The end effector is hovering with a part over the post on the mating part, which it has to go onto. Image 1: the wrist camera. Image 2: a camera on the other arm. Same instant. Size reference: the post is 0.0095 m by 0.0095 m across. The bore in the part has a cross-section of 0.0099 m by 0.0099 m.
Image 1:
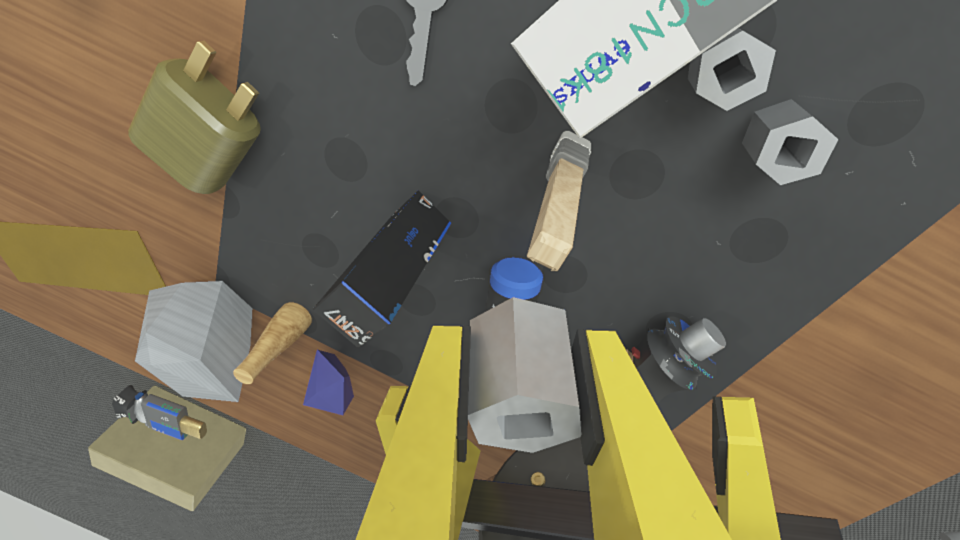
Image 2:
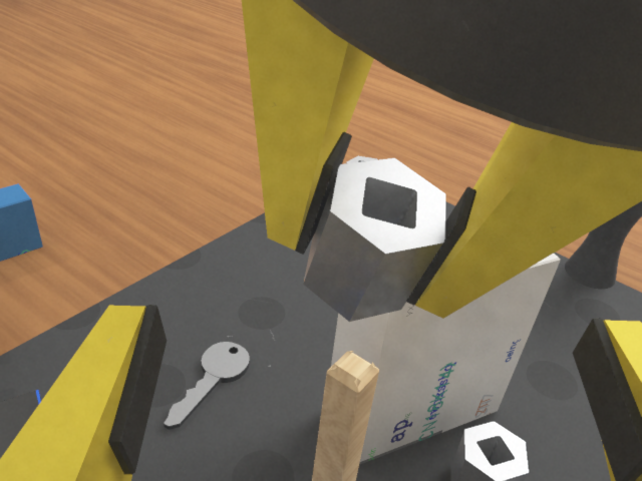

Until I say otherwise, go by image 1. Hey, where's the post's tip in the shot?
(548, 255)
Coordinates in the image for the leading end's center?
(520, 330)
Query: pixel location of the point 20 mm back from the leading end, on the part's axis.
(525, 413)
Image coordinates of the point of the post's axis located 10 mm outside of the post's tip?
(544, 275)
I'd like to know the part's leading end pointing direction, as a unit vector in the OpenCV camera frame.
[0.02, -0.71, 0.70]
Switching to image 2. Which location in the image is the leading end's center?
(355, 274)
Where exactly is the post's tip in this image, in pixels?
(354, 365)
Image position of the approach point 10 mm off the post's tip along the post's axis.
(359, 335)
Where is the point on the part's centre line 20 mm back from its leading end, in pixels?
(385, 211)
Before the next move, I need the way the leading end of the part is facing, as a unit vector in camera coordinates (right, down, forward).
[-0.23, 0.61, 0.76]
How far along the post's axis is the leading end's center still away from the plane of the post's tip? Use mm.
29.2 mm
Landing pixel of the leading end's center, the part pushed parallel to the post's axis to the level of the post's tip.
(340, 369)
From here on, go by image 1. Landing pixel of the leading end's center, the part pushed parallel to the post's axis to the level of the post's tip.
(537, 261)
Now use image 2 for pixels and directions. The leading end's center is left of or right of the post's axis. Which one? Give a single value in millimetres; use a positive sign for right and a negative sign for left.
-3.0
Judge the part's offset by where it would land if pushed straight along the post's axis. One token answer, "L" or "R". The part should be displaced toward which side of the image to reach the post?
R
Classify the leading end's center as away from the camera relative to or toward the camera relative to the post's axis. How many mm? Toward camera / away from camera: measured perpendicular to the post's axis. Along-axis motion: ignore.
toward, 2.1 mm
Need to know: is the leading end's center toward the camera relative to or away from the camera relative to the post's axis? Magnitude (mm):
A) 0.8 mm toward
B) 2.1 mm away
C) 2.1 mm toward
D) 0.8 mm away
C
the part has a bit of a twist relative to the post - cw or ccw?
ccw
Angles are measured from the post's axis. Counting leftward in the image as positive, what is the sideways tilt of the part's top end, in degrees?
-11°
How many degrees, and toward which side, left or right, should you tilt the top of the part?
11 degrees, left
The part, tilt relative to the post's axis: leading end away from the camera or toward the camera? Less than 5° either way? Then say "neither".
away
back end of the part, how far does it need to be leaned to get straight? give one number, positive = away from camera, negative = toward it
+13°
